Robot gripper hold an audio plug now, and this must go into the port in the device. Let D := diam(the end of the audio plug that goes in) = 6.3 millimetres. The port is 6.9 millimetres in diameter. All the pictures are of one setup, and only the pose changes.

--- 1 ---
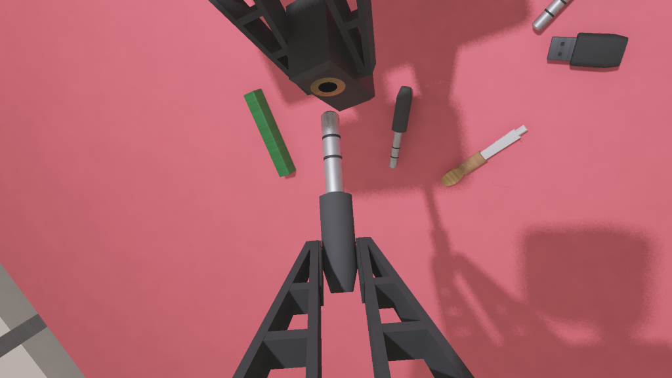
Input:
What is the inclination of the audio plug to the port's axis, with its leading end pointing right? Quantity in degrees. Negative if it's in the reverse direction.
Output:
0
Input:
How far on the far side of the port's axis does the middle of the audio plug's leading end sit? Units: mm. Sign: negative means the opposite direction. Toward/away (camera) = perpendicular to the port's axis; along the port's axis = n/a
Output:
0
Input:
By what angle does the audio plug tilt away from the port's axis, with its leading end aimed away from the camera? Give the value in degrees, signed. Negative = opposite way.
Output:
0
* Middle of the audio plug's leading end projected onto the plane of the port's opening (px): (327, 87)

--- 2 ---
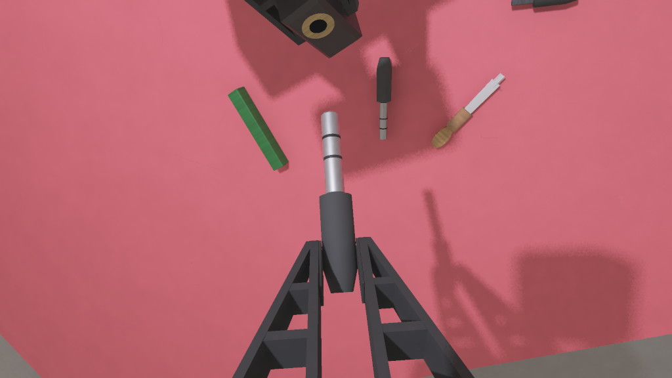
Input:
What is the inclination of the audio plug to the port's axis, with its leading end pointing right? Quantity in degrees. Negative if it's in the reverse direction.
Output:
9
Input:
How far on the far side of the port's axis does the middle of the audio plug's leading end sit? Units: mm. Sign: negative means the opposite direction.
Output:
1
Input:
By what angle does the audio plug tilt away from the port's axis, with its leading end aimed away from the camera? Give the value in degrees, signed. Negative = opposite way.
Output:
-2
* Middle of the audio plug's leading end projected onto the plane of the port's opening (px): (309, 31)

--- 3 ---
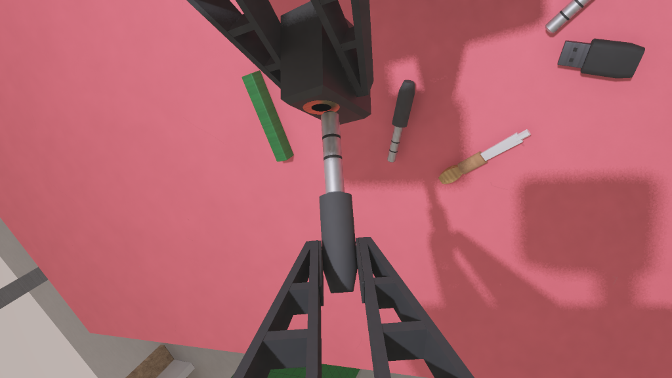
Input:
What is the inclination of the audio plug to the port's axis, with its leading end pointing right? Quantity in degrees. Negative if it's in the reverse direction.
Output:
-2
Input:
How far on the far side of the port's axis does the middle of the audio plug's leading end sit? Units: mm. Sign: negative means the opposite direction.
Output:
3
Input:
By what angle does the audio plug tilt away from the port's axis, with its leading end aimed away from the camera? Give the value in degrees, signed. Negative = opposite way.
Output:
6
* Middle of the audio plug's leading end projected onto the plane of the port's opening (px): (329, 110)

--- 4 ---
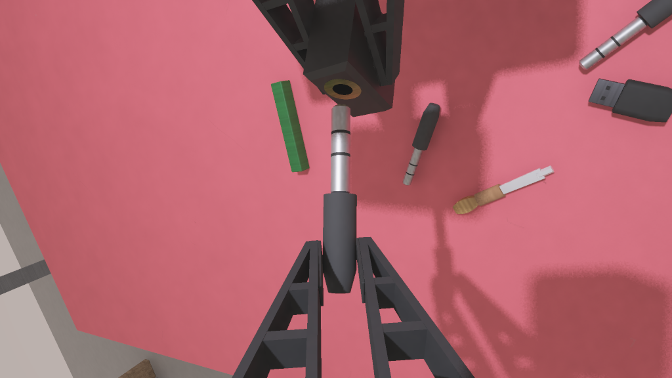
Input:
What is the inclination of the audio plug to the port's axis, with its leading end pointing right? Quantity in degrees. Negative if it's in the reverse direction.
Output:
-7
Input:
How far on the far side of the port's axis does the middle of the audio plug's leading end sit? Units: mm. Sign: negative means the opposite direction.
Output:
1
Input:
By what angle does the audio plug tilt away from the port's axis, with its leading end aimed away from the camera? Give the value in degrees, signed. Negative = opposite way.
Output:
-7
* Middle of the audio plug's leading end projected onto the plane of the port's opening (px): (343, 91)

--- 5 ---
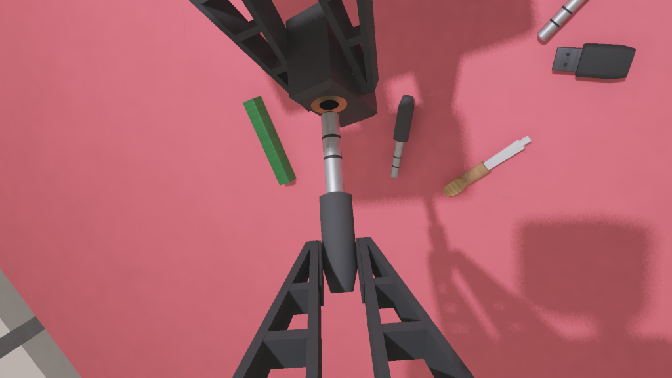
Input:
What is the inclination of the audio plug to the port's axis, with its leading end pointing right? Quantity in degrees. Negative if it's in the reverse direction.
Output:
0
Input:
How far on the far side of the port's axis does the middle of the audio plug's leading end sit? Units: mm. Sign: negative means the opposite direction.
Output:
2
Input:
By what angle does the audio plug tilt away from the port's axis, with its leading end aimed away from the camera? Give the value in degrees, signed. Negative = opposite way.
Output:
0
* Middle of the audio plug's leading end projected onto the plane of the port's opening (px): (329, 107)

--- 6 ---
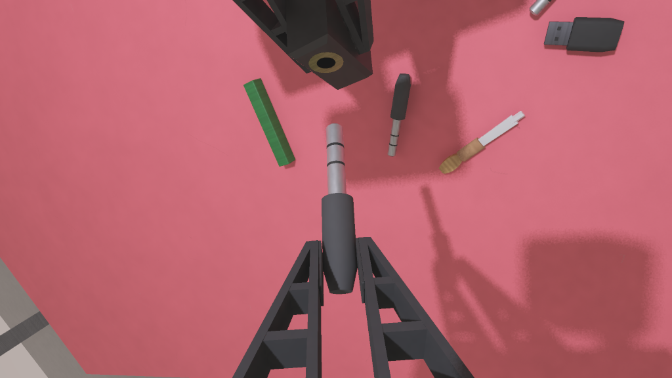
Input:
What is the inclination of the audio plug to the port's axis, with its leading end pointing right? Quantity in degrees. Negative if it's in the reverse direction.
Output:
2
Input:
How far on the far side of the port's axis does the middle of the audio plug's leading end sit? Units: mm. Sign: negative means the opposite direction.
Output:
10
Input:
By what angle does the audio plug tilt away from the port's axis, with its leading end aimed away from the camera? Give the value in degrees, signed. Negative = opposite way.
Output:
11
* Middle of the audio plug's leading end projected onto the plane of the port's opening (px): (330, 77)

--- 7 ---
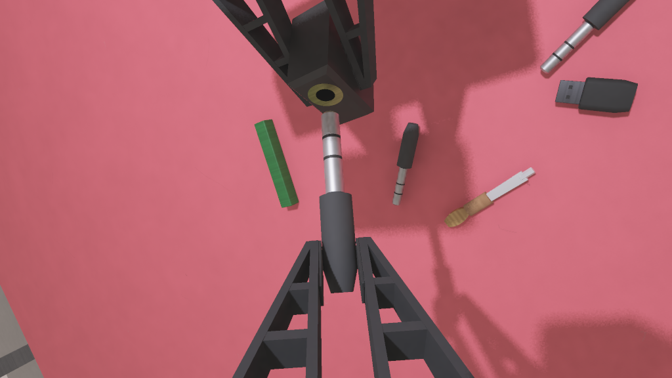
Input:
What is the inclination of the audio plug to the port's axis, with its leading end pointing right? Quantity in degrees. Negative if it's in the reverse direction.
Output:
-5
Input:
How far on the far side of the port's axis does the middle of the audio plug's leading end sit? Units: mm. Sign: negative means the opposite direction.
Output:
1
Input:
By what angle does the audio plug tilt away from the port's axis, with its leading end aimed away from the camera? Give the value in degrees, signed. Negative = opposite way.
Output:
-8
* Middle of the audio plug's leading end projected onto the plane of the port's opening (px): (330, 97)

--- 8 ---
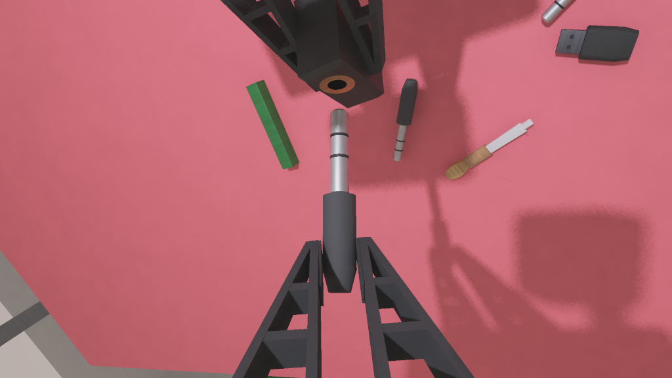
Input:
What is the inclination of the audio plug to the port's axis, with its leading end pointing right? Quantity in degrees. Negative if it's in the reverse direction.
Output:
4
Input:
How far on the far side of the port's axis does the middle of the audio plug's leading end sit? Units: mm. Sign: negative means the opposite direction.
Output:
0
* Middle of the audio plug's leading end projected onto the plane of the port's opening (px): (337, 84)
